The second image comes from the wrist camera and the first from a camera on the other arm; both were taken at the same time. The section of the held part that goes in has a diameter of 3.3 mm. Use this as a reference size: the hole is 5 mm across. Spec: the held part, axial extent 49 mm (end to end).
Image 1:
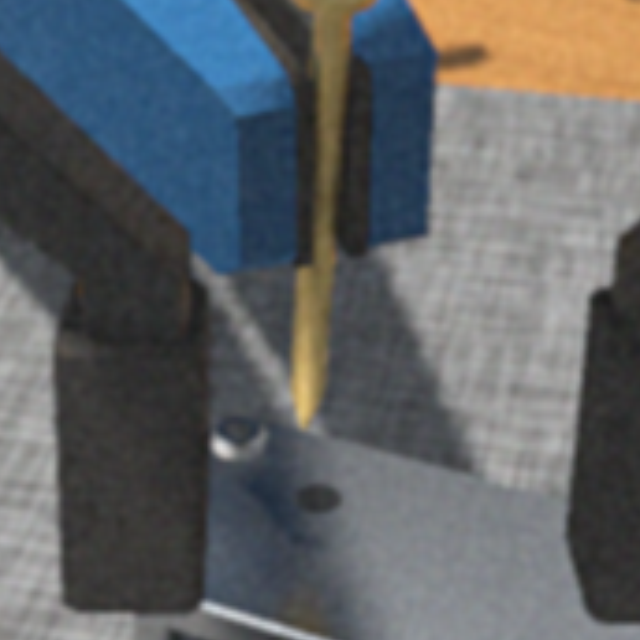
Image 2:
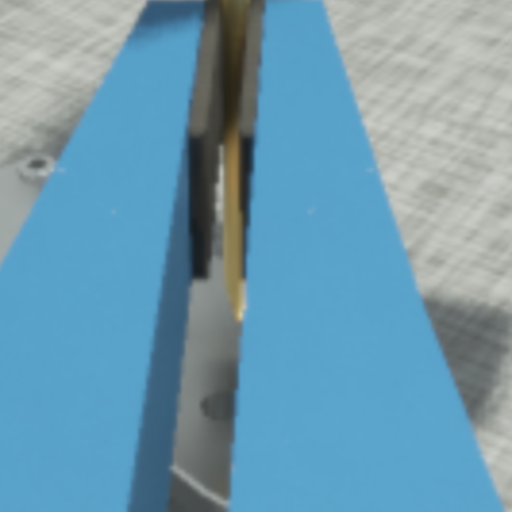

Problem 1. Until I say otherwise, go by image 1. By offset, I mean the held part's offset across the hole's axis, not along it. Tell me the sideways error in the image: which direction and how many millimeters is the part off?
Left, 1.4 mm
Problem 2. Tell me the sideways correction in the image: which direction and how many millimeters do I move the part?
Right, 1.4 mm
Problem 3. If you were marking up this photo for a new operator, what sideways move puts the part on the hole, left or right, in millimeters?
Right, 1.4 mm
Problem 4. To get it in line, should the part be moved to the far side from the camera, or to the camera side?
To the far side from the camera, 2.4 mm.
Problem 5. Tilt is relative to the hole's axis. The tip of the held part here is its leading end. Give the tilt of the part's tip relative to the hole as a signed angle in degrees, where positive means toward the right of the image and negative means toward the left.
-3°
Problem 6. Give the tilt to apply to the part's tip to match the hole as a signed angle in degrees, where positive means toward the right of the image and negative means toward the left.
+3°
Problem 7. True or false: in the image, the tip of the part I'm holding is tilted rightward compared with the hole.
False
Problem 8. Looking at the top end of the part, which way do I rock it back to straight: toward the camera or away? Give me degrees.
Away from the camera, 7°
